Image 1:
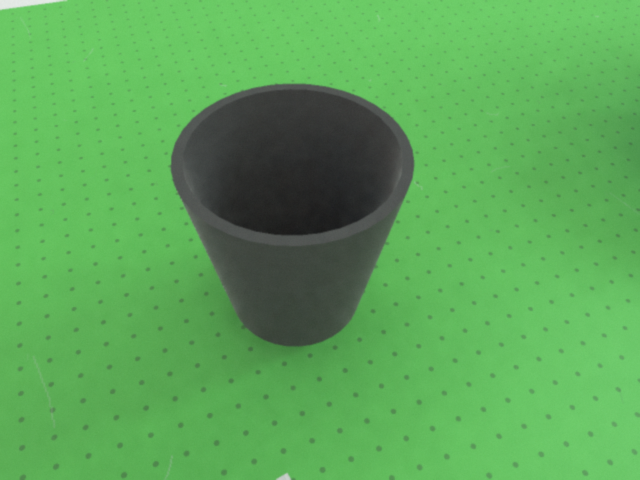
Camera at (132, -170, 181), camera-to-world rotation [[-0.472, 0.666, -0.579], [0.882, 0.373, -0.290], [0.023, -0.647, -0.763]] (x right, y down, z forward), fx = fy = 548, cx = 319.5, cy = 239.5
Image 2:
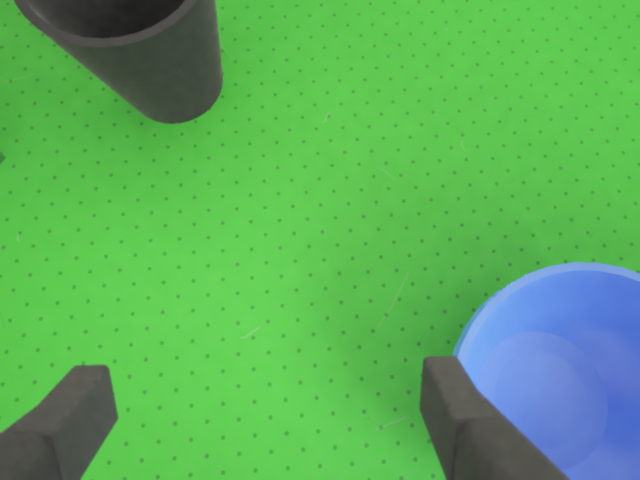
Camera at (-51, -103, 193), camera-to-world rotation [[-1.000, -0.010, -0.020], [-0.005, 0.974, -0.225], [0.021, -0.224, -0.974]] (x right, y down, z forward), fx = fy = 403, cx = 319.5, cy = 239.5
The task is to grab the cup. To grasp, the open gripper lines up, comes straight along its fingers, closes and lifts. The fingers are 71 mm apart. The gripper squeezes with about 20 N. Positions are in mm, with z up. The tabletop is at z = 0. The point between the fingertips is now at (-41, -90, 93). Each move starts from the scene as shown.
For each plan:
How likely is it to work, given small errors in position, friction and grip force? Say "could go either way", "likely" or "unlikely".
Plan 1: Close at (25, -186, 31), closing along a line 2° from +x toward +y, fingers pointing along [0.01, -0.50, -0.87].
unlikely
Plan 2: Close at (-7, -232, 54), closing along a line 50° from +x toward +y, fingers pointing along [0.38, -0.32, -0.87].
unlikely
